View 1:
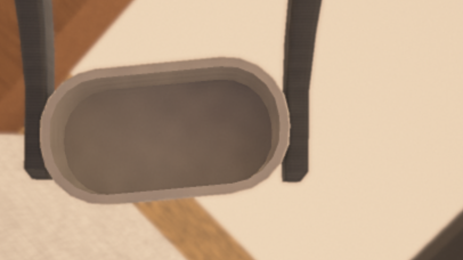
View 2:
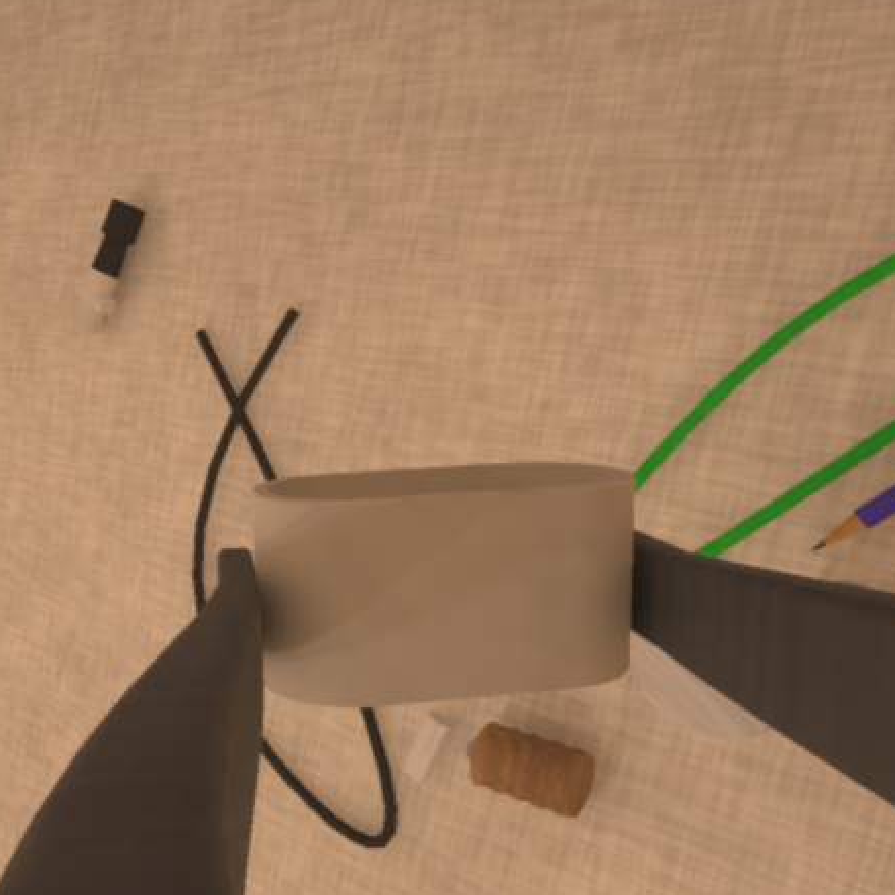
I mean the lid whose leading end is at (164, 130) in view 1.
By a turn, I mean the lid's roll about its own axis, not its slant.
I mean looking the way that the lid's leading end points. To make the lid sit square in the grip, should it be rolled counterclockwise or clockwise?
Counterclockwise
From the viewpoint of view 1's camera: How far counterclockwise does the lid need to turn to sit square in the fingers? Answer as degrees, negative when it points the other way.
-5.8
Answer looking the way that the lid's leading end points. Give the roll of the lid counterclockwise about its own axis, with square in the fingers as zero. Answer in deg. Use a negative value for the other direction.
-5.8
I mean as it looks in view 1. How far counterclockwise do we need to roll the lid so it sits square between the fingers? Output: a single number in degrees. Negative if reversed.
-5.8
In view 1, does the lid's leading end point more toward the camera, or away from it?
Toward
